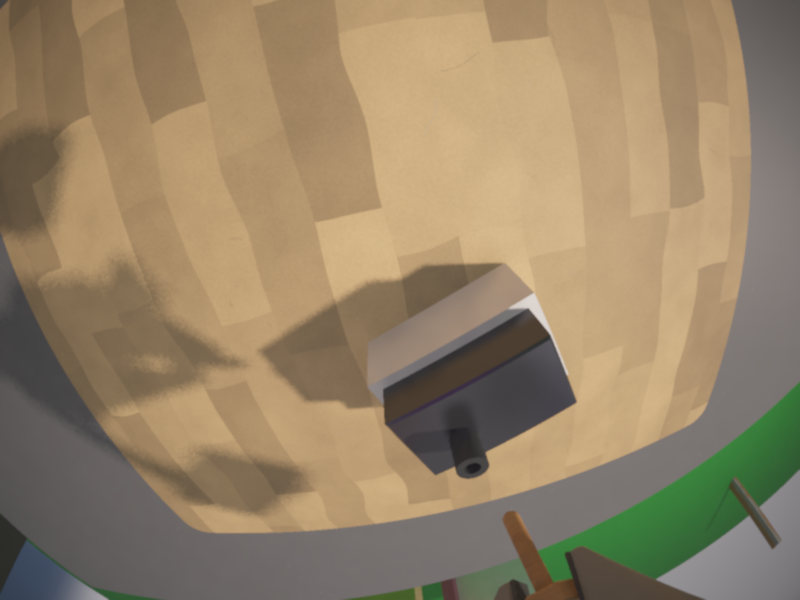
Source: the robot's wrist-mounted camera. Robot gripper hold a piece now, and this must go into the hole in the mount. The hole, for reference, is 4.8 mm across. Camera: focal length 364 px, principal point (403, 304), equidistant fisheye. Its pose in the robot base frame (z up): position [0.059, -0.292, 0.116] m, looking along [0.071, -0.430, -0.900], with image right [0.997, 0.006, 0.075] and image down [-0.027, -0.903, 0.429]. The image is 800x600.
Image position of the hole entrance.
(472, 468)
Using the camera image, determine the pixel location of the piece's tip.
(508, 512)
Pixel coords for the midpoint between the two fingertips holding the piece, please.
(544, 569)
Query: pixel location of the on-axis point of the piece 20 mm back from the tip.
(541, 581)
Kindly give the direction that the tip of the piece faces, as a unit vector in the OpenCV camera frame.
[-0.18, -0.38, 0.91]
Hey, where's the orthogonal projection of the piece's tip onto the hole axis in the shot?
(487, 521)
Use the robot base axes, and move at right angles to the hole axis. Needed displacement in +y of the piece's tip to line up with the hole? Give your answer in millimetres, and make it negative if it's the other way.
-3.0
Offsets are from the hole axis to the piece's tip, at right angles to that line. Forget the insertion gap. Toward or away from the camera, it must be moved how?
Away from the camera
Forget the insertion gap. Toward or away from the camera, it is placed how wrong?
Too much toward the camera
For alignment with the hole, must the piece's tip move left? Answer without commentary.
Yes
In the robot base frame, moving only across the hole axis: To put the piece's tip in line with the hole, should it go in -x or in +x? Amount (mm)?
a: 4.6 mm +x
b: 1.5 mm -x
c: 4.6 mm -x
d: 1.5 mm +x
c
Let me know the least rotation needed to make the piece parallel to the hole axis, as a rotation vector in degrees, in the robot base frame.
[3, -6, 0]
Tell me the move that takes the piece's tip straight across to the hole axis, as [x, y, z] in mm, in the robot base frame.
[-4.6, -3.0, 0.0]
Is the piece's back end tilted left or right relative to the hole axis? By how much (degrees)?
Right, 7°
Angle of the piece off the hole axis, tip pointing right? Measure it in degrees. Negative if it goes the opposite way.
-7
